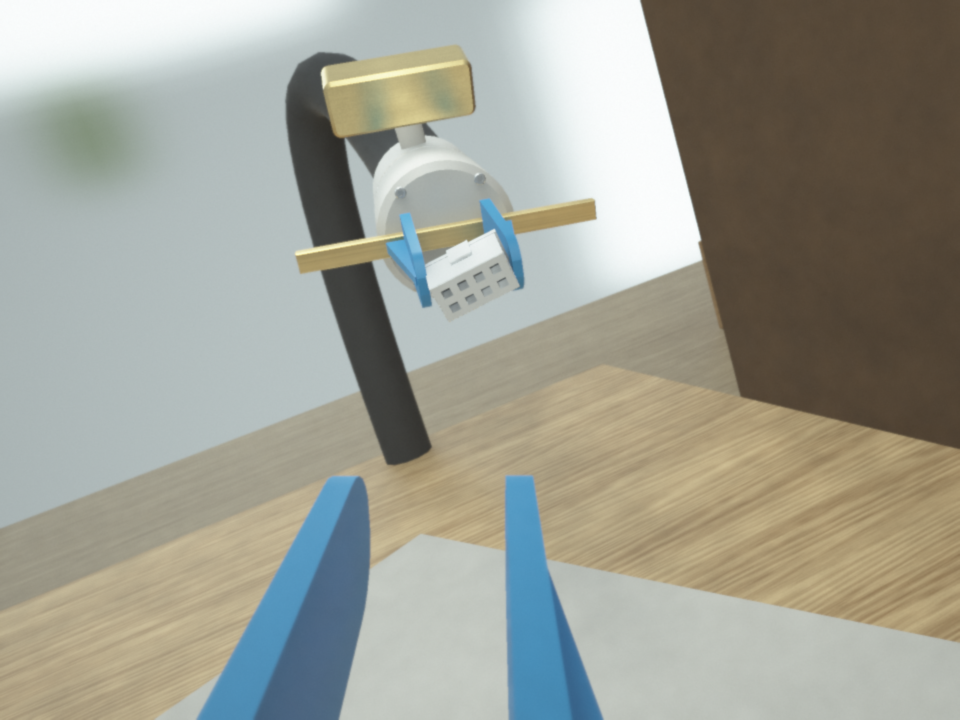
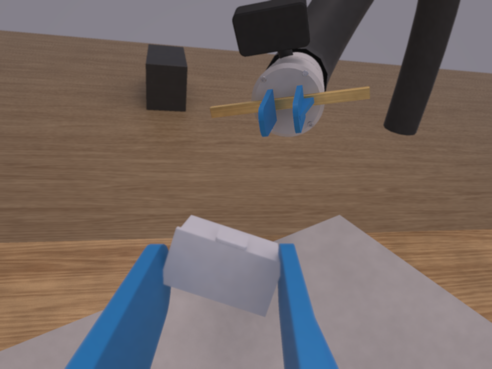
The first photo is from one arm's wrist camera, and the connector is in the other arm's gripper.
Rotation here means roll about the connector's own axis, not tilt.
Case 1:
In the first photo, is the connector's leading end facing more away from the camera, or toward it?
toward

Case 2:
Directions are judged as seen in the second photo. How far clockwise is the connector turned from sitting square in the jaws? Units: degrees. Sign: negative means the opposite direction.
19

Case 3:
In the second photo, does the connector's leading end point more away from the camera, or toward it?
away

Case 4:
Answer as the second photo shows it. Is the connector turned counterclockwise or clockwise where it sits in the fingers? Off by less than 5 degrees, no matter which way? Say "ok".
clockwise
